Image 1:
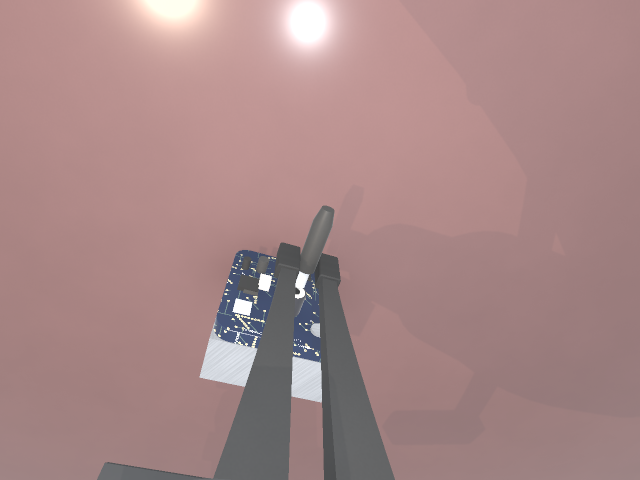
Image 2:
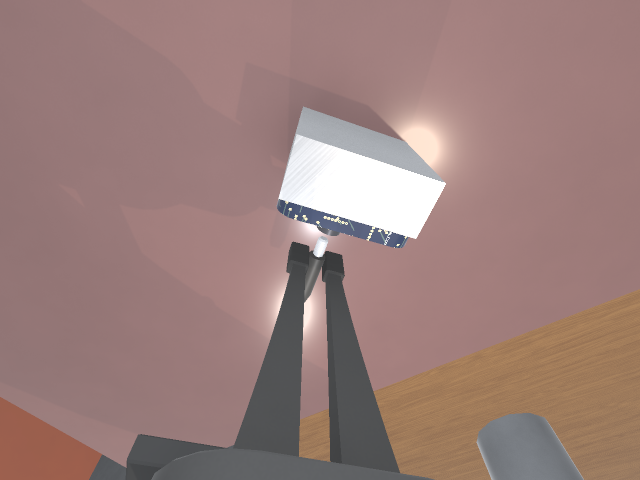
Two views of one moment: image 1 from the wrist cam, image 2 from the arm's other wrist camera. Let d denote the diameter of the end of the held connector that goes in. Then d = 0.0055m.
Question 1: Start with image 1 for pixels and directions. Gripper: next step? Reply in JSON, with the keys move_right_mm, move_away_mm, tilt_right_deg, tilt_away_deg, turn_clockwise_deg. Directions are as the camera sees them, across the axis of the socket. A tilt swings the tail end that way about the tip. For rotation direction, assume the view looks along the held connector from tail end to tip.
{"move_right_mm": -1.2, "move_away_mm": 1.6, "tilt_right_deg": 0, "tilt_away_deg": 0, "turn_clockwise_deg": 0}
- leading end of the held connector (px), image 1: [298, 286]
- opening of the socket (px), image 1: [294, 290]
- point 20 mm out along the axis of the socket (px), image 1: [306, 258]
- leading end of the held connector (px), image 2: [323, 238]
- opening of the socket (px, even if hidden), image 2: [328, 229]
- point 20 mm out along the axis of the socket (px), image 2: [316, 259]
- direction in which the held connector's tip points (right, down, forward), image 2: [0.31, -0.82, -0.47]
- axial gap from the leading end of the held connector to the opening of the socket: 4.8 mm
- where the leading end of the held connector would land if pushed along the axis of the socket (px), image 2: [326, 230]
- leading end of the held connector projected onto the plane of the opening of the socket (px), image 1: [296, 293]
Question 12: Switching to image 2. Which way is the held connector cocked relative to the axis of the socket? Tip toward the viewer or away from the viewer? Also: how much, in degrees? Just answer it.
0°
